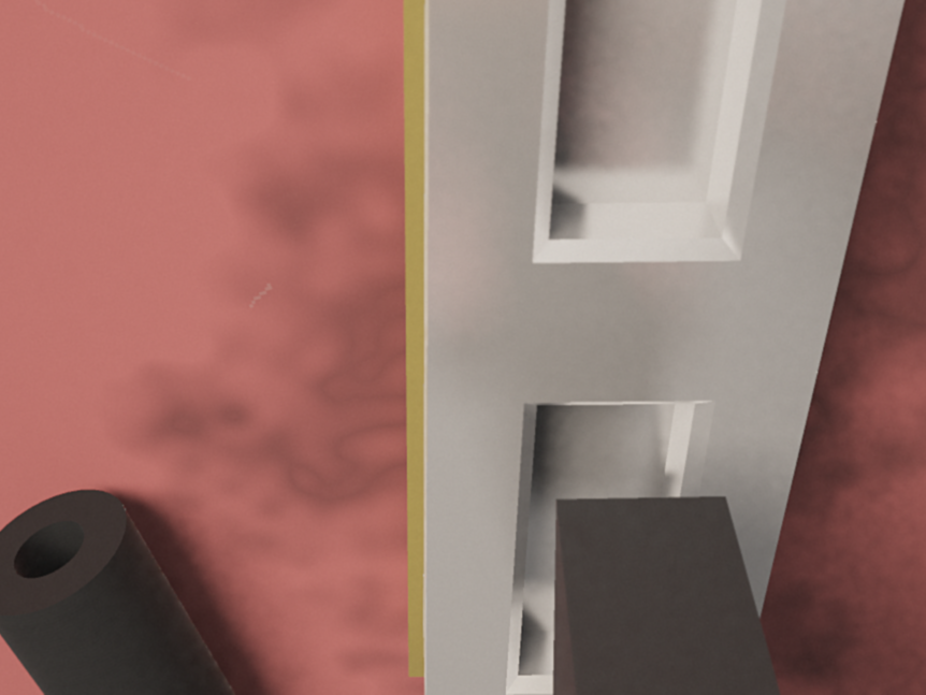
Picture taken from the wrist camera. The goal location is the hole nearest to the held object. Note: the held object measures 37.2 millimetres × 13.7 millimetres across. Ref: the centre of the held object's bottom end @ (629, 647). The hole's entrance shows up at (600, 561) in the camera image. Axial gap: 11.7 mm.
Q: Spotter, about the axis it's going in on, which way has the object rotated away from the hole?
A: Counterclockwise

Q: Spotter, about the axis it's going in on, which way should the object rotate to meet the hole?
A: Clockwise

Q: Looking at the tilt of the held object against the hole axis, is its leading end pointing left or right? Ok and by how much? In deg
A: 2 deg right

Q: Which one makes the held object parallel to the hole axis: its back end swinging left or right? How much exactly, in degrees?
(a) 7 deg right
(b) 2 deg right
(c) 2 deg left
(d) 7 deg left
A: b

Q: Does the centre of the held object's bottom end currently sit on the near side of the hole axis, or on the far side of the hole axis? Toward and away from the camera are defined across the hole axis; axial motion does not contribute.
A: Near side

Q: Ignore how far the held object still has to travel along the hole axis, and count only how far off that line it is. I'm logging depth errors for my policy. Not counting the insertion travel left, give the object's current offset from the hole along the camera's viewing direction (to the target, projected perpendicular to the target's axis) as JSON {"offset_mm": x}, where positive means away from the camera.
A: {"offset_mm": -1.2}

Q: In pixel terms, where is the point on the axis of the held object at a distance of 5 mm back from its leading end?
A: (636, 693)

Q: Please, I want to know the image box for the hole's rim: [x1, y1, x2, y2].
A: [518, 413, 698, 686]

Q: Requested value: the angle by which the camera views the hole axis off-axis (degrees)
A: 47

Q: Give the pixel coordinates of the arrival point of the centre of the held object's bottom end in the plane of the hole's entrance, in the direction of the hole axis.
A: (609, 551)

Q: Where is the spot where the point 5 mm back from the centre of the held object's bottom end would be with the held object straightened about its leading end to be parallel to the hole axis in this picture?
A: (639, 693)
